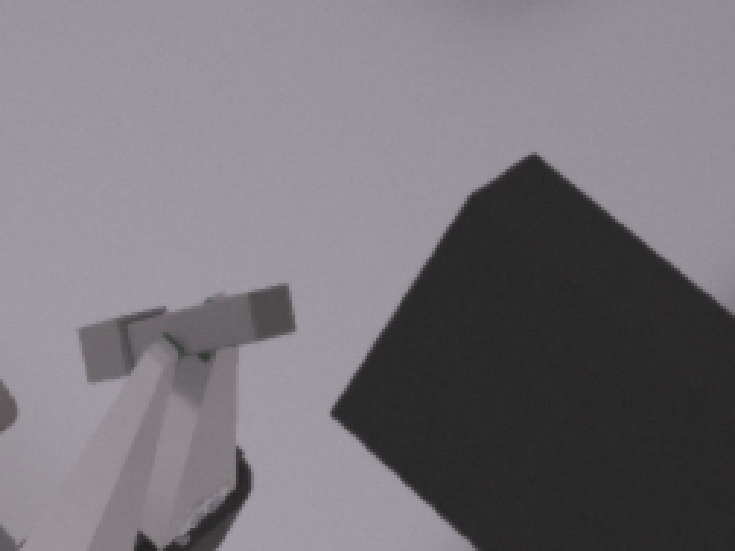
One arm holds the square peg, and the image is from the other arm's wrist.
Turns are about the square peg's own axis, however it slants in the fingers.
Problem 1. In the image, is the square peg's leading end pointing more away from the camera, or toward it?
toward
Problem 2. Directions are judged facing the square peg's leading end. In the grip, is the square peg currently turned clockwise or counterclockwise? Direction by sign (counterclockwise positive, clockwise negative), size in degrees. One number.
-22
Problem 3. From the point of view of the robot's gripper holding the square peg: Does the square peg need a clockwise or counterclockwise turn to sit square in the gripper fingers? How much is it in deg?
clockwise, 22°
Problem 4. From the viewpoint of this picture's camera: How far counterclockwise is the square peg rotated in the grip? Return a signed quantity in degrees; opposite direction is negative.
-22
